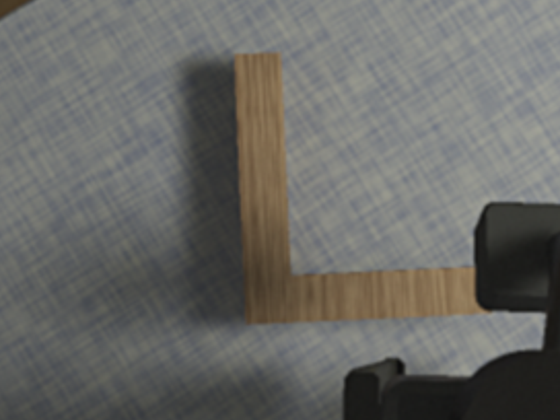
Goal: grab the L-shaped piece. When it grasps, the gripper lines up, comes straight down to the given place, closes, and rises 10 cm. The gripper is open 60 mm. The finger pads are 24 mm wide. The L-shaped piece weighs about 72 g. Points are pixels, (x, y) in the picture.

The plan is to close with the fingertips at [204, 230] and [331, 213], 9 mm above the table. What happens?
It's held firmly, and lifts cleanly.
